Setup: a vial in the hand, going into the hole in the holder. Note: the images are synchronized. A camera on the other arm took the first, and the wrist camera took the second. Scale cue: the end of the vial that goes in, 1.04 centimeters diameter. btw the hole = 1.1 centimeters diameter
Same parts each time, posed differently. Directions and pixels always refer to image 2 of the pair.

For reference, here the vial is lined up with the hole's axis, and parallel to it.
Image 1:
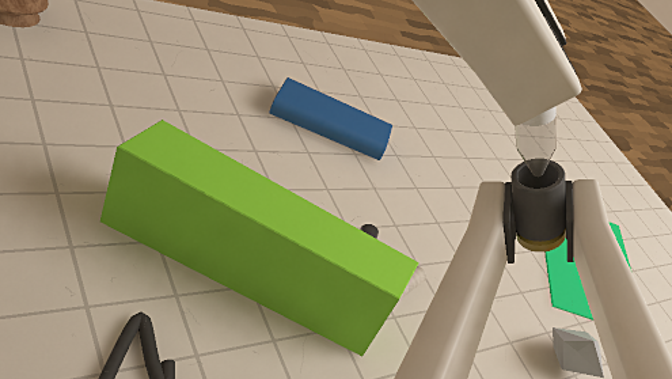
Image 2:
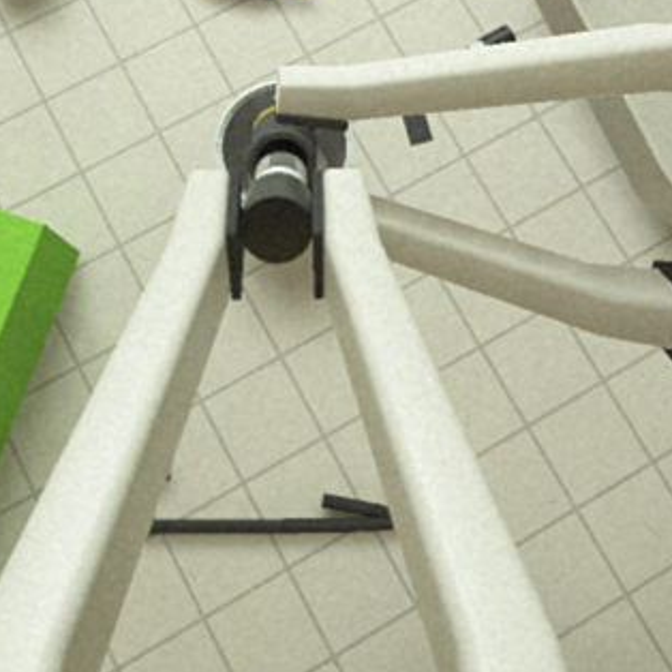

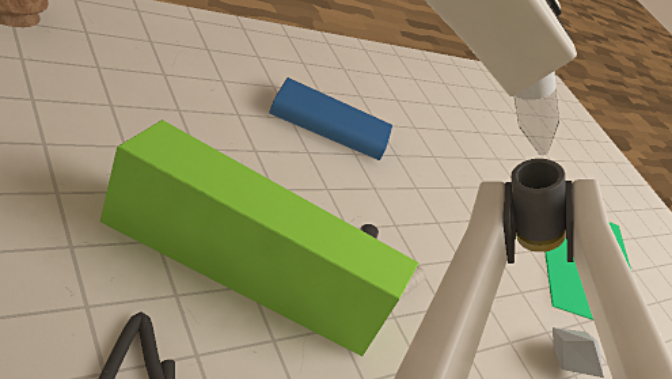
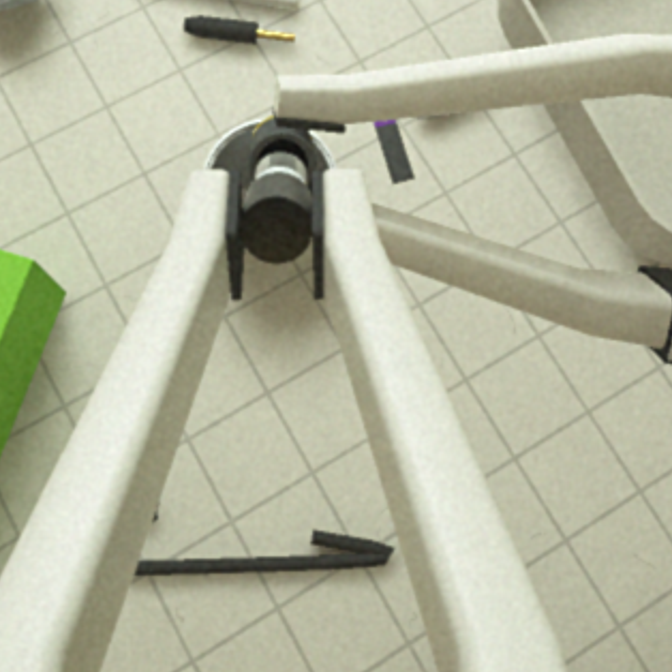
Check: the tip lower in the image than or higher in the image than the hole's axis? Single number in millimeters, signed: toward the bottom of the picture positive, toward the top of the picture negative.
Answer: -1.7
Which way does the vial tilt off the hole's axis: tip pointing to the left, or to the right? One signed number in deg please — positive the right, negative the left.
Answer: 2
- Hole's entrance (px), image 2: [282, 164]
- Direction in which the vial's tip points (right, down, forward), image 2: [-0.04, -0.34, 0.94]
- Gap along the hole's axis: 7.0 mm

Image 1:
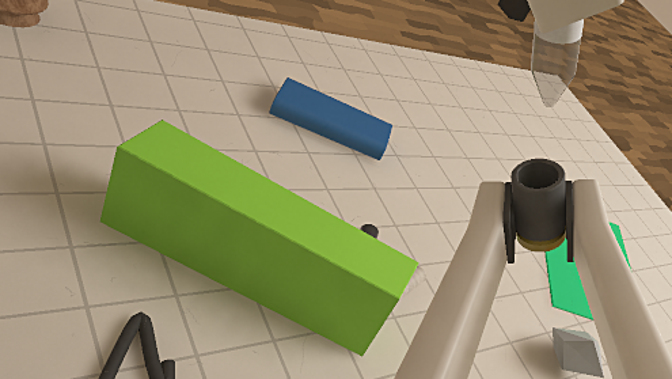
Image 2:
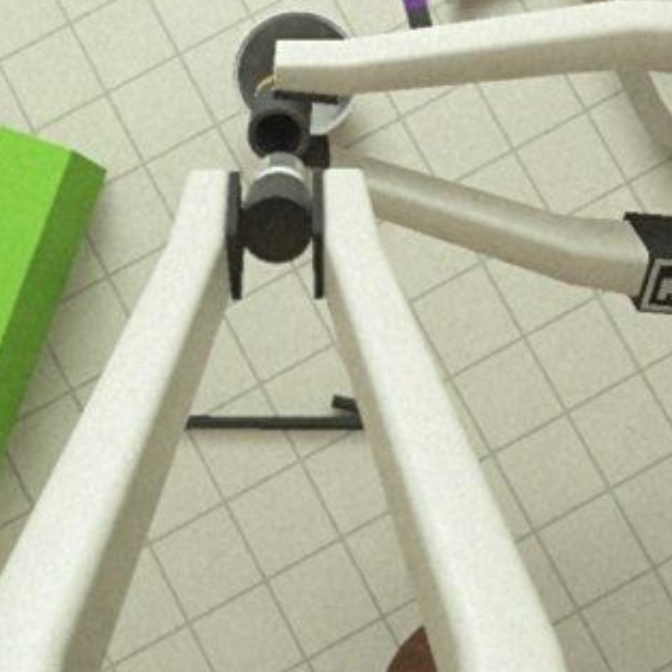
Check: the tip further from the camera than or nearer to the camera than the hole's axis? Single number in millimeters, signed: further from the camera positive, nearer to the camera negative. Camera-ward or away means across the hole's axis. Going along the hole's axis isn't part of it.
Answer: -3.7
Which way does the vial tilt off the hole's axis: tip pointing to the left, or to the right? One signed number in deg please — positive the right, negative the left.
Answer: -1
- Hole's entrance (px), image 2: [278, 136]
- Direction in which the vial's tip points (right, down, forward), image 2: [-0.04, -0.34, 0.94]
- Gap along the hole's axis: 22.9 mm

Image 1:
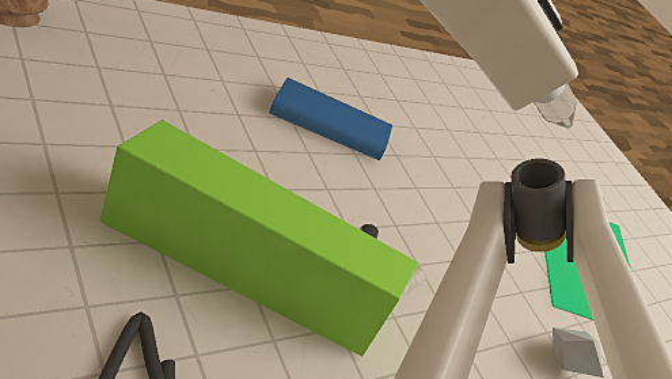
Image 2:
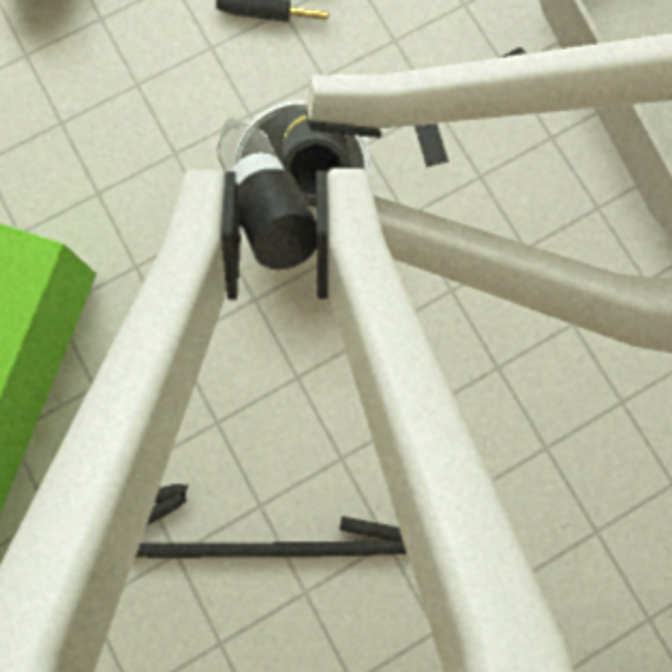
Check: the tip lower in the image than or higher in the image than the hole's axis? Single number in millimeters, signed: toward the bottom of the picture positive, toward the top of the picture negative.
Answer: -11.0
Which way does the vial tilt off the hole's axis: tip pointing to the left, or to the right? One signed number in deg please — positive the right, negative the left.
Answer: -18
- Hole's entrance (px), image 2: [315, 170]
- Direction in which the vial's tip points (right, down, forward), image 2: [-0.34, -0.60, 0.73]
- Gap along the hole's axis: 2.9 mm

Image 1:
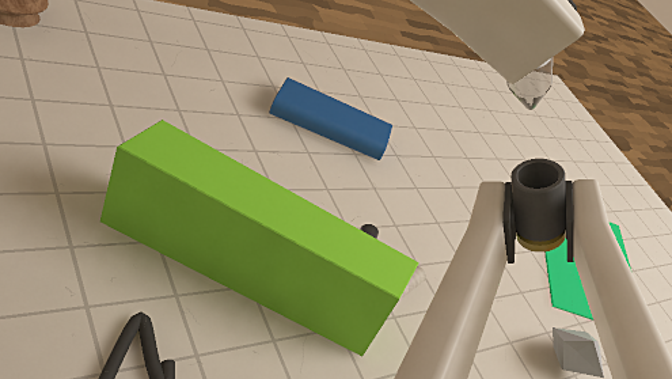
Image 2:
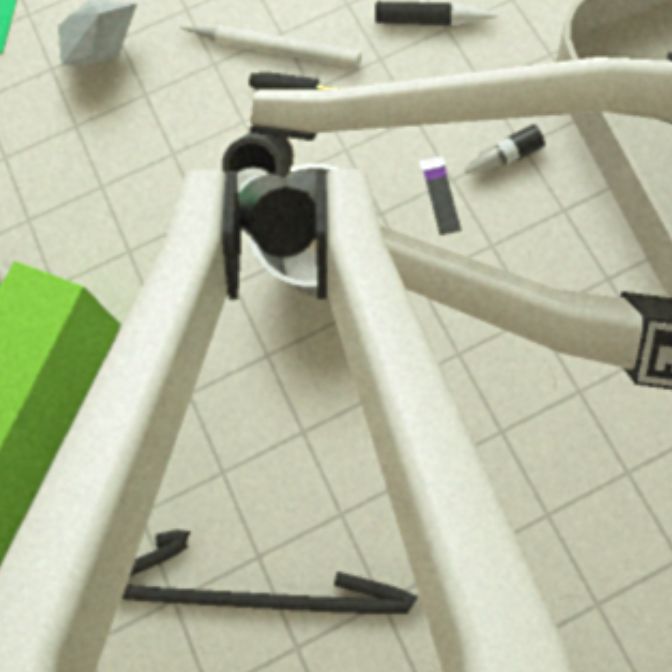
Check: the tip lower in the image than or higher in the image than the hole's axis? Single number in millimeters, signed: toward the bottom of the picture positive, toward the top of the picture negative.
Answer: 1.1
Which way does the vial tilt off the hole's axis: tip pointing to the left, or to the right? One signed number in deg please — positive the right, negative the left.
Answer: -20
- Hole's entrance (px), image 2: [251, 167]
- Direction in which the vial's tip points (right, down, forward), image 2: [-0.28, -0.18, 0.94]
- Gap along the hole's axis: 23.1 mm

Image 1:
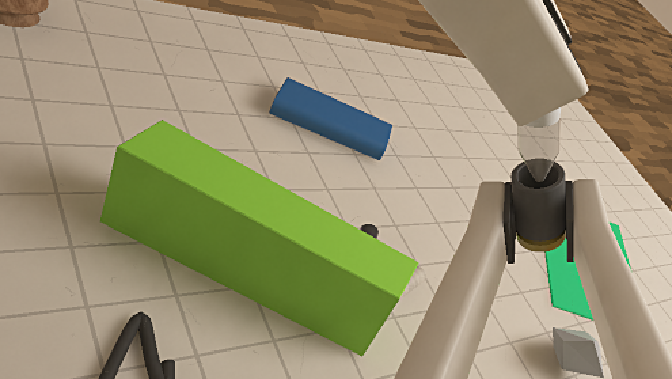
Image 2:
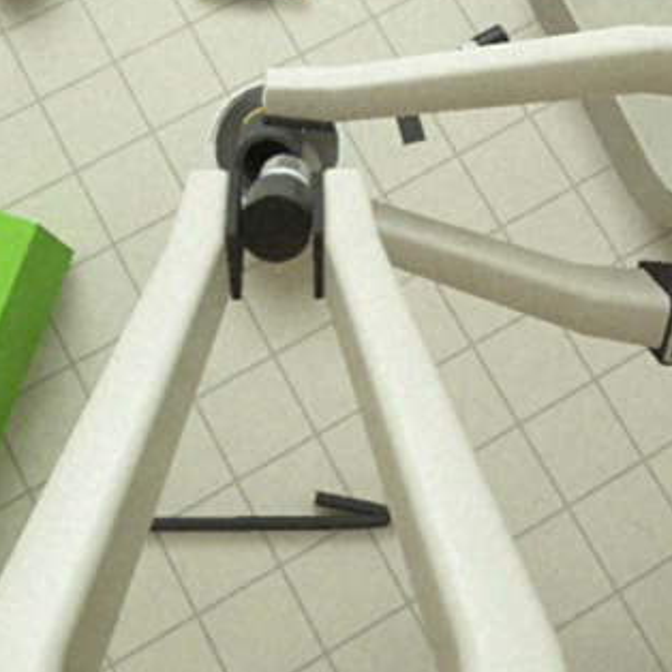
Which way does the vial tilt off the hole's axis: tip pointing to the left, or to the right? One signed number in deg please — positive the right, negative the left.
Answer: 2
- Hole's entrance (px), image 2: [268, 165]
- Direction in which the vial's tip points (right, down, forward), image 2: [0.00, -0.31, 0.95]
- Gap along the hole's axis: 2.0 mm
